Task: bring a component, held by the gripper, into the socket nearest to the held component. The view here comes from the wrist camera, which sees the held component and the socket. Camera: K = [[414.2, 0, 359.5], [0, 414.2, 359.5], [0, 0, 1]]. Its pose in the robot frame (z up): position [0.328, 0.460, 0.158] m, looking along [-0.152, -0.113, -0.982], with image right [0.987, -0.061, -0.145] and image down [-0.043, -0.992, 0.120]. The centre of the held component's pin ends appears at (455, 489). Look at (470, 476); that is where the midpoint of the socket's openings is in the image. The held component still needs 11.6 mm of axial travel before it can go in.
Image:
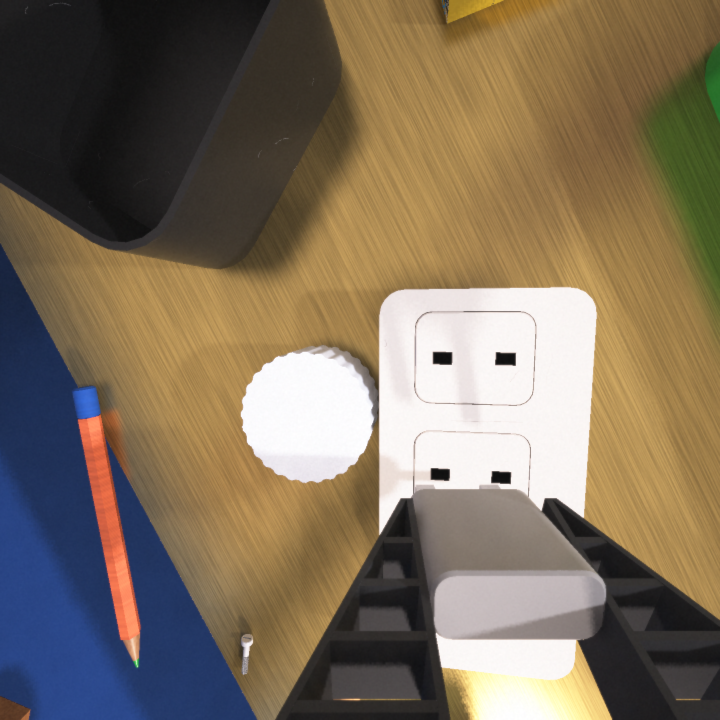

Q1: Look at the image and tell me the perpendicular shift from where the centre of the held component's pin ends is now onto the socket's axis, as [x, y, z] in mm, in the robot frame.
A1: [6.2, -0.1, 0.0]

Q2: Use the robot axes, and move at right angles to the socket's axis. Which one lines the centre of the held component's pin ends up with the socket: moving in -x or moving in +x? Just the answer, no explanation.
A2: +x
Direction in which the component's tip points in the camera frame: [0.00, -0.12, 0.99]

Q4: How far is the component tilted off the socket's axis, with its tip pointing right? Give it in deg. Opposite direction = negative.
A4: -8

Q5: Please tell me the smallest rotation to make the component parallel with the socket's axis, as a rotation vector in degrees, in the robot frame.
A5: [-1, -8, 0]

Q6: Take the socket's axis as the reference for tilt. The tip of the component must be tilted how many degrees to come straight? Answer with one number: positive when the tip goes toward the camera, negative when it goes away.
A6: -2°

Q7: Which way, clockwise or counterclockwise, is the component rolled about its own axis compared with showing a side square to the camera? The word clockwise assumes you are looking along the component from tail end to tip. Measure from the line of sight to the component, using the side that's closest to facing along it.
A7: Clockwise
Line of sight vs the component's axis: 27°
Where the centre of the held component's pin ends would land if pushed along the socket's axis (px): (453, 475)
